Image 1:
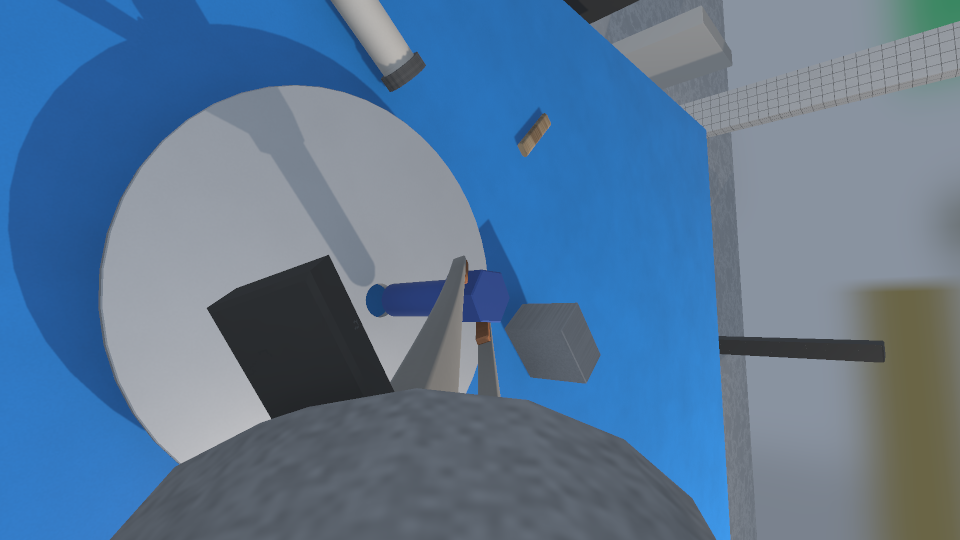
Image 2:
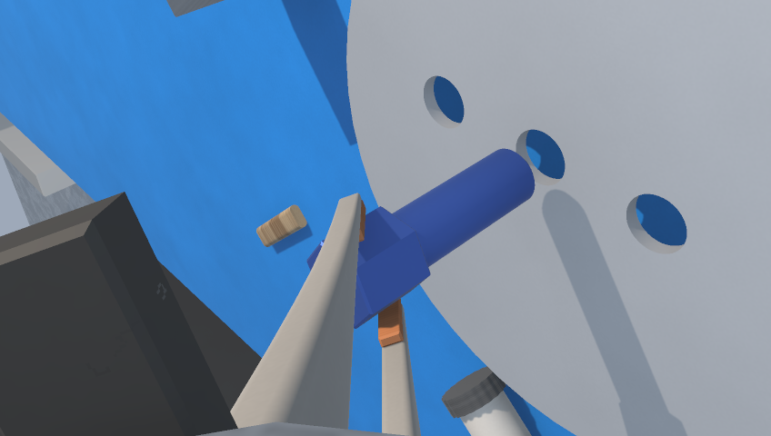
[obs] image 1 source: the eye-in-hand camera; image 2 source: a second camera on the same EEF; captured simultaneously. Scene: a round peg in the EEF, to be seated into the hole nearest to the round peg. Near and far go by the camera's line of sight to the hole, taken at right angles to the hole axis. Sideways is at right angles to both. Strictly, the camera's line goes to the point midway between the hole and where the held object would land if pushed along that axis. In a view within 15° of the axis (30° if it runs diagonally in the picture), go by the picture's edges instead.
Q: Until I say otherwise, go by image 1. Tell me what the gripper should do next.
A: It's lined up and straight, so slide it straight in.

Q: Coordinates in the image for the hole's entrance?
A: (380, 300)

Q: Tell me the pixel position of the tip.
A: (393, 300)

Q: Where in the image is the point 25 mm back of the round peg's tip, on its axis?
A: (431, 298)

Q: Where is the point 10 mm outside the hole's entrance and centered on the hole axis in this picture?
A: (393, 299)

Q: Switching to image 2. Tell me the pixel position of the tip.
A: (514, 173)

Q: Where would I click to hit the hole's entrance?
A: (539, 157)

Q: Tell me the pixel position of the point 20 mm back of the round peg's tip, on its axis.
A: (459, 209)

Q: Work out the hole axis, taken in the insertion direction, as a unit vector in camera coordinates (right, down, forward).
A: [0.73, -0.44, 0.52]

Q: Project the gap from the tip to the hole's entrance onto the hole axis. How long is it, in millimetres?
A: 9.6 mm

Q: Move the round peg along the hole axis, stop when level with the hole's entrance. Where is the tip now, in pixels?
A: (539, 157)

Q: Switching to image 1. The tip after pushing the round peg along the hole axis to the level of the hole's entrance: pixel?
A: (380, 300)
